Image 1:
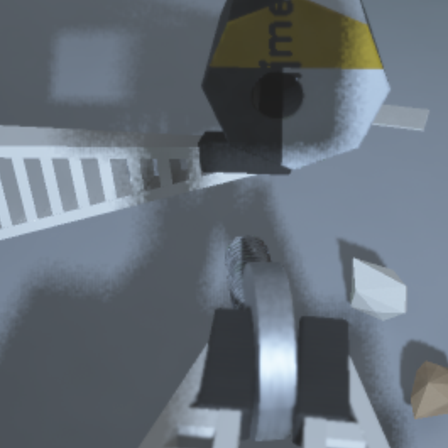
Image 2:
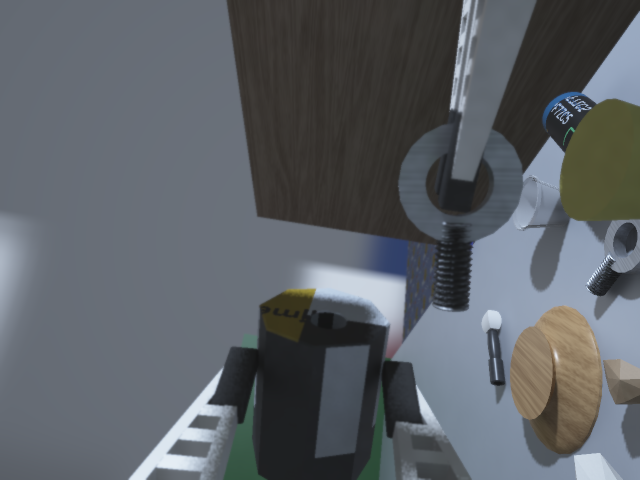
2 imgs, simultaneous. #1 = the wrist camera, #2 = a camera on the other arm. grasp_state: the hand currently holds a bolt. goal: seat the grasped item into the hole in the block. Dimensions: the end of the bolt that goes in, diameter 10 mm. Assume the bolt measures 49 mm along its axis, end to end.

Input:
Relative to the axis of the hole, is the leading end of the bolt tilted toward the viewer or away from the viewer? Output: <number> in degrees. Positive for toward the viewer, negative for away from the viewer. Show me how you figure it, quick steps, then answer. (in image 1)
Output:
Leading end at (246, 253)
30 mm back along its center line: (263, 337)
If it were straight, that would be at (238, 349)
The difference has a component of 11.7 px toward the viewer
At about 4.13 px/mm, that's 11.7 / 4.13 = 2.8 mm
Its tail end leans asin(2.8 / 30) = 5° that way, so its leading end points away from the viewer
So: -5
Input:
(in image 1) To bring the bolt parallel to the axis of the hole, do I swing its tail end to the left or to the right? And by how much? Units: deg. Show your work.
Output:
Leading end at (246, 253)
30 mm back along its center line: (263, 337)
If it were straight, that would be at (238, 349)
The difference has a component of 24.4 px to the right
At about 5.38 px/mm, that's 24.4 / 5.38 = 4.5 mm
Its tail end leans asin(4.5 / 30) = 9° that way, so its leading end points to the left
So: 9 degrees left
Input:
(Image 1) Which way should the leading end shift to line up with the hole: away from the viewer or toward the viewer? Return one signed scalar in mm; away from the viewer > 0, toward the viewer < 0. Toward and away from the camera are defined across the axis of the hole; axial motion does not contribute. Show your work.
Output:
Image 1: leading end at (246, 253), hole at (277, 96)
Image 2: leading end at (450, 307), hole at (328, 319)
Let g be the gap along the axis, d the offset away from image 1's camera, and s the offset to the right in image 1
s ≈ -4.8 mm
In image 1 it looks 35.2 mm out along the axis: 0.4 g + 0.91 d + 0.03 s = 35.2
In image 2 it looks 6.9 mm out along the axis: 0.89 g - 0.05 d + 0.45 s = 6.9
Solving: g = 12.1 mm, d = 33.5 mm
So: -33.5
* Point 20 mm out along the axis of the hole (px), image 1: (276, 138)
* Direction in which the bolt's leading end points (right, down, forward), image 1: [-0.16, -0.35, 0.92]
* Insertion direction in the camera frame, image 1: [0.00, -0.44, 0.90]
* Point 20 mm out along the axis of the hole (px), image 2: (335, 257)
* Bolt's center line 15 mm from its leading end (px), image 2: (453, 252)
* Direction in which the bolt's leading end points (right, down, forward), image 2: [-0.02, 0.99, 0.13]
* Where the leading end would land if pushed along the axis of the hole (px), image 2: (442, 346)
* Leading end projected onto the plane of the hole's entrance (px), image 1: (248, 222)
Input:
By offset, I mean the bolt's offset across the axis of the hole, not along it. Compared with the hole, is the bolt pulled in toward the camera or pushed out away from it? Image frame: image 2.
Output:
Pulled in
